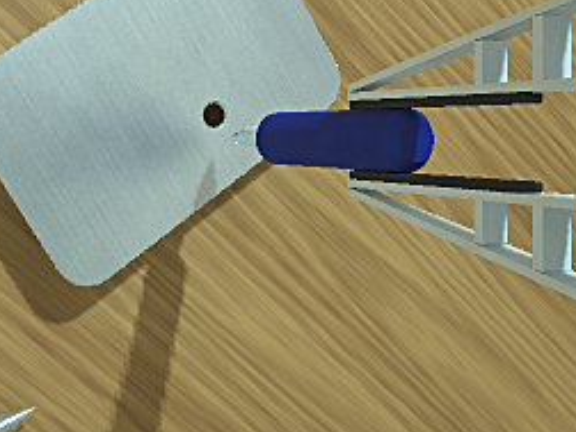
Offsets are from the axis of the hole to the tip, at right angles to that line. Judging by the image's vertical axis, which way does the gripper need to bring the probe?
Up
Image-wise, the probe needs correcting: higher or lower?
Higher
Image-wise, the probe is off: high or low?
Low
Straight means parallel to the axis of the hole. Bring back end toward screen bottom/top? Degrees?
Toward screen top, 2°
